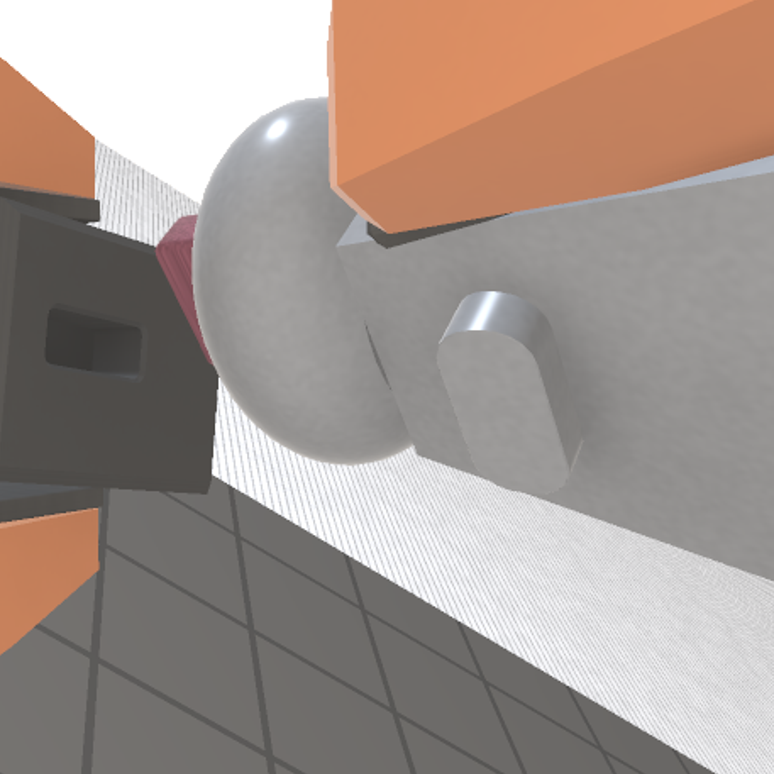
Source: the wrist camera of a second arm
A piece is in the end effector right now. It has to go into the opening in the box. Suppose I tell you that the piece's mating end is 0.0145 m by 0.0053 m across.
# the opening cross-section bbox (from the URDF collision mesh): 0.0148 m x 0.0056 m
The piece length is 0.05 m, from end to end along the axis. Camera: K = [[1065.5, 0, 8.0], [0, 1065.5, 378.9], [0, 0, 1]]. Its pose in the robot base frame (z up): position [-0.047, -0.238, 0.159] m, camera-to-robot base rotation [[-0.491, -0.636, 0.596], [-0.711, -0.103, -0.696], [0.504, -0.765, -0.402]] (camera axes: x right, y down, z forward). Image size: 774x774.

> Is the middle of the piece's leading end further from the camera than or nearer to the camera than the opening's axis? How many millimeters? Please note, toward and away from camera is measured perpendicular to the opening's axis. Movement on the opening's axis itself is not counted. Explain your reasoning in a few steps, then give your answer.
Tip at x=195, y=293, opening at x=99, y=344
Gap along the axis ≈ 12.7 mm
Pushed straight in, it lands at x=92, y=299
Its miss has a component of 5.5 px nearer to the camera
Scale that way ≈ 6.44 px/mm
Offset = 5.5 / 6.44 = 0.9 mm
Final answer: 0.9 mm nearer

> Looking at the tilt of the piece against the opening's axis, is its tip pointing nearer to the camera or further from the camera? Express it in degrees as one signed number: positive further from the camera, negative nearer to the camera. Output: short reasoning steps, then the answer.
If it were straight, the piece would be seen about 54° from end-on
It's seen about 54° from end-on
Its rear end leans 54 - 54 = 0°
Final answer: 0

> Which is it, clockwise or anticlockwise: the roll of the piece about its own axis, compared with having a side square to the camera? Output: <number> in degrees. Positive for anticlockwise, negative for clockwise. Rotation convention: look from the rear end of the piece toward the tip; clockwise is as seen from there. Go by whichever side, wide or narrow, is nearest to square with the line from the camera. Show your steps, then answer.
Across its tip, its midline runs from x=166, y=233 to x=222, y=350
Square to the camera, that would run from x=192, y=219 to x=198, y=367
So it's rolled about 36° anticlockwise
Final answer: 36

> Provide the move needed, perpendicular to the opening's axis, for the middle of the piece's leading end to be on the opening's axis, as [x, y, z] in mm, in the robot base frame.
[-2.8, -1.6, -3.4]

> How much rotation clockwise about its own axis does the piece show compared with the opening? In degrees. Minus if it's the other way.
43

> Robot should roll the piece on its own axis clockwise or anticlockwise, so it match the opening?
anticlockwise

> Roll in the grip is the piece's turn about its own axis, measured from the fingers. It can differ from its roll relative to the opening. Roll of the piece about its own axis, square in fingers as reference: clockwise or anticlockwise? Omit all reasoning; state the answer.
Clockwise

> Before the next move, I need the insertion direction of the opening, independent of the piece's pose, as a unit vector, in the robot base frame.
[0.78, 0.00, -0.63]

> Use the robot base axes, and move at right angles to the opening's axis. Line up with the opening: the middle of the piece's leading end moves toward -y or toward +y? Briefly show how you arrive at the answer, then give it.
Move toward the bottom of the picture ≈ 4.6 mm, along [-0.62, -0.16, -0.77]
Move further from the camera ≈ 0.8 mm, along [0.10, -0.99, 0.13]
y: 4.6 × -0.16 + 0.8 × -0.99 = -1.5 mm
Final answer: -y

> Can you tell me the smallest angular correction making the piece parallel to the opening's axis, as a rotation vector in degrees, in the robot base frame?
[0, 0, 0]
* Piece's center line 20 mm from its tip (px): x=401, y=282
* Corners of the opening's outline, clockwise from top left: x=52, y=306, x=146, y=328, x=141, y=379, x=47, y=362
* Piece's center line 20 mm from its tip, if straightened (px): x=401, y=282
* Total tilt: 0°
